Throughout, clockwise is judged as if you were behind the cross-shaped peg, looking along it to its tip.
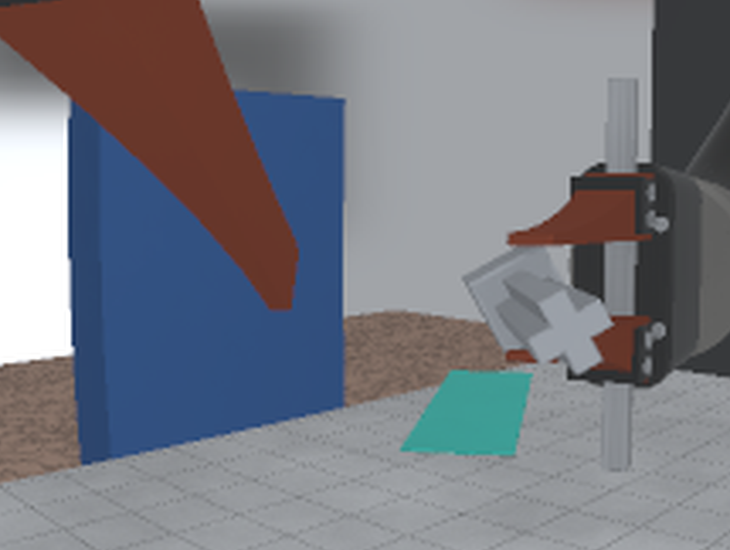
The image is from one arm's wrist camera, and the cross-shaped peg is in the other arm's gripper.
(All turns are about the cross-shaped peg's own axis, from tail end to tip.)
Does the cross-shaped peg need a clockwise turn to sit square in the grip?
No
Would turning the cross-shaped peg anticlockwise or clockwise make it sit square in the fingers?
Anticlockwise
